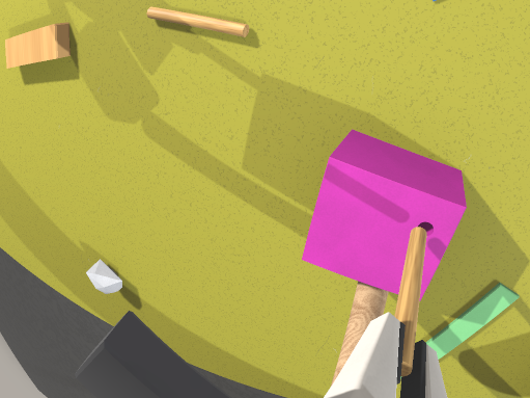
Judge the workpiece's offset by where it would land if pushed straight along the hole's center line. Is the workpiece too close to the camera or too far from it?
Too close
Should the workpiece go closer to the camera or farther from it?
Farther
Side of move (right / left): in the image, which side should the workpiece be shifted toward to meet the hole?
Right
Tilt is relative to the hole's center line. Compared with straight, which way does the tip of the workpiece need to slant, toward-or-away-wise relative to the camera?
Toward the camera
